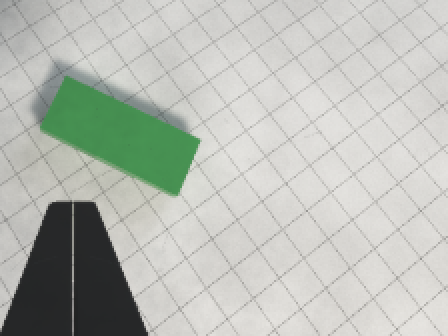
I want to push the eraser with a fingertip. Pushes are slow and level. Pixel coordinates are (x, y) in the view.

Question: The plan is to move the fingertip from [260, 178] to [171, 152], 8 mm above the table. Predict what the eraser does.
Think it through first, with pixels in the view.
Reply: In the view, it goes mostly left.
The center of mass is at [118, 135].
The push's line passes through the center of mass.
Pushing left, through the center of mass, slides it with almost no turn.
Answer: It slides along with almost no turn.
